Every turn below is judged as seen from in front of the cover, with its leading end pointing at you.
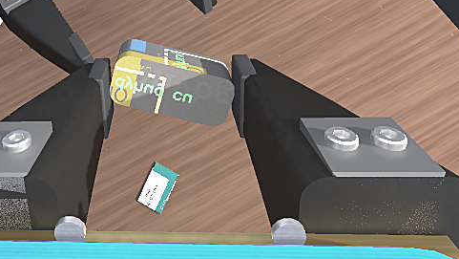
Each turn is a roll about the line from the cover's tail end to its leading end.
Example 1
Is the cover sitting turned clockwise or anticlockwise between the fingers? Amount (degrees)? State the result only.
16° anticlockwise

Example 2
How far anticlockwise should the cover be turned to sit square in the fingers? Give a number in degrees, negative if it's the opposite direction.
-16
